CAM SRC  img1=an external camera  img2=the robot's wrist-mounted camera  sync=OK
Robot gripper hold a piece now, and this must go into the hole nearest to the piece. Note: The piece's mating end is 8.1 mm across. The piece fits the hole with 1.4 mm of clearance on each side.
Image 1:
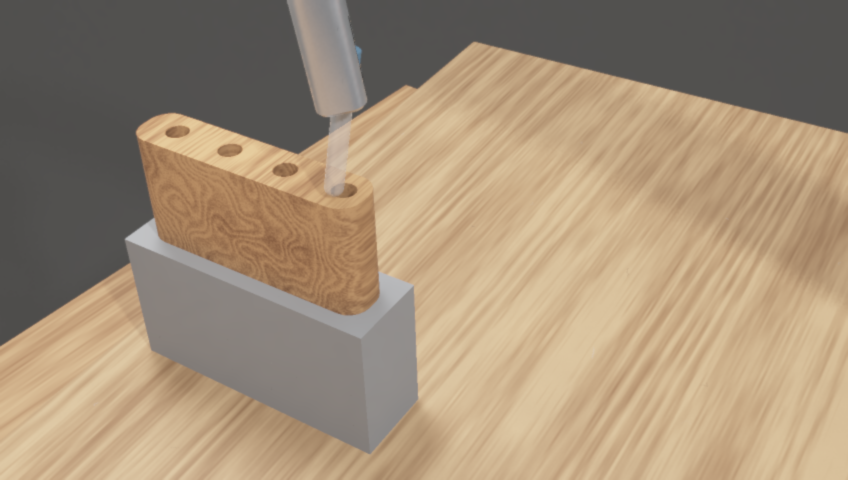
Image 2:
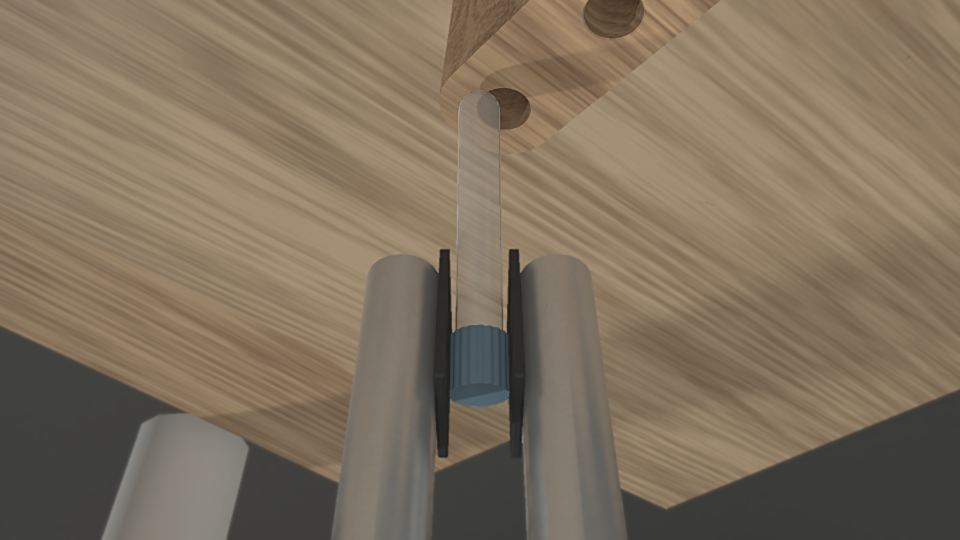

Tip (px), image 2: [479, 95]
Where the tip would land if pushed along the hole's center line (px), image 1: [333, 197]
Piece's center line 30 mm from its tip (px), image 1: [339, 129]
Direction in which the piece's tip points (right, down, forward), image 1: [-0.13, 0.84, 0.53]
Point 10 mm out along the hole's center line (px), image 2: [501, 143]
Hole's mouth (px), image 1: [344, 190]
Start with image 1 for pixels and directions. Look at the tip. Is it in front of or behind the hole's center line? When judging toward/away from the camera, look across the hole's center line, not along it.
In front
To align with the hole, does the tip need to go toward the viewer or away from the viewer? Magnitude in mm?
Away, 5.0 mm
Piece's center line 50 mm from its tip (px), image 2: [479, 319]
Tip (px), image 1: [333, 195]
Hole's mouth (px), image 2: [503, 110]
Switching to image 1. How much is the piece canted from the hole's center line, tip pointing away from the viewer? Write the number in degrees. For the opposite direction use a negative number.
-4
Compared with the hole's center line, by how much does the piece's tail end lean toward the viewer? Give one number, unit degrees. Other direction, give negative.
-4
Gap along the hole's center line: 1.4 mm
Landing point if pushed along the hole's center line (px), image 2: [479, 90]
